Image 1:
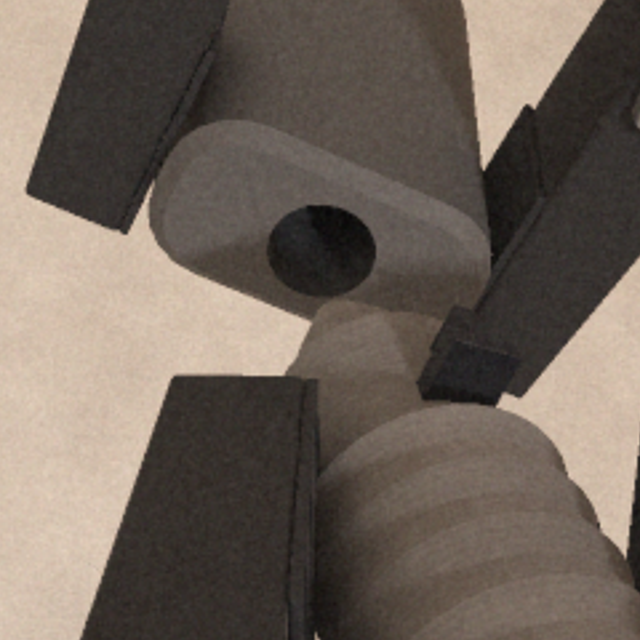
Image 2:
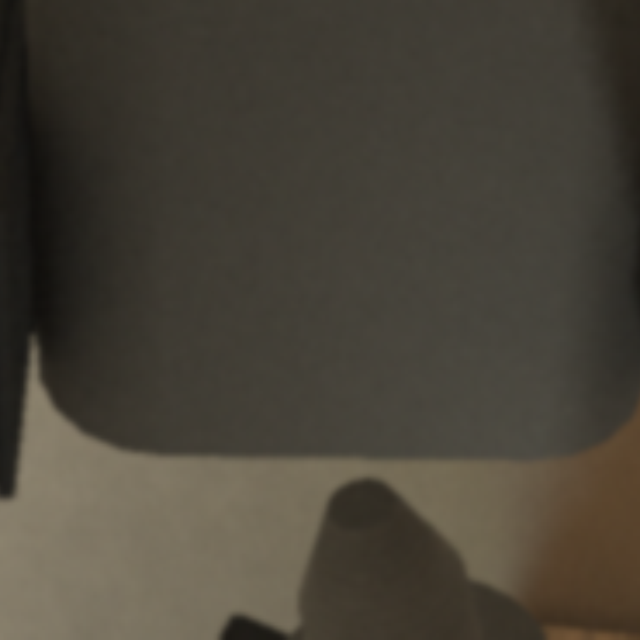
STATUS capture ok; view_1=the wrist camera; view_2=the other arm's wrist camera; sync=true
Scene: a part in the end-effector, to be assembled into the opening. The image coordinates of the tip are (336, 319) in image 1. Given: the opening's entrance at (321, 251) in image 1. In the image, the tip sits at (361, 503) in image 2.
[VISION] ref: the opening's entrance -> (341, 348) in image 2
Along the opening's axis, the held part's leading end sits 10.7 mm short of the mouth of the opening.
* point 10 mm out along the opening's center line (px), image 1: (316, 314)
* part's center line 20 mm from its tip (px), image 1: (404, 462)
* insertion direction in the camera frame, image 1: [0.02, -0.47, 0.88]
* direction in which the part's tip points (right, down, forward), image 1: [-0.26, -0.43, 0.87]
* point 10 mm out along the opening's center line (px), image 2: (333, 482)
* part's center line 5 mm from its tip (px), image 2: (378, 575)
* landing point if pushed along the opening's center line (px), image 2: (370, 360)
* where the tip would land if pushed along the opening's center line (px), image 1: (340, 251)

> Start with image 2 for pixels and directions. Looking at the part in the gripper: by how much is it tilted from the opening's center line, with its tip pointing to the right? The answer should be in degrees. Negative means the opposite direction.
-15

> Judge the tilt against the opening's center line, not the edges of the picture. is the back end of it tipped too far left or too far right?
right

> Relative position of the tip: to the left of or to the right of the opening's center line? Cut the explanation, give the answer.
right

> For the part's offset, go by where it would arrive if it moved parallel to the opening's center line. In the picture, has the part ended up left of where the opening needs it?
No

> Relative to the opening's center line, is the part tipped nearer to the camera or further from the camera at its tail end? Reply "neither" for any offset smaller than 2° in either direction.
nearer

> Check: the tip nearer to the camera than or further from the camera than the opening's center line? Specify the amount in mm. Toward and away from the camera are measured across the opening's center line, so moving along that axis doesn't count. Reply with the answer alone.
0.6 mm nearer

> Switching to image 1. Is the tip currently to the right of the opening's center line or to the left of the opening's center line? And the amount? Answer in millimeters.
1.7 mm right
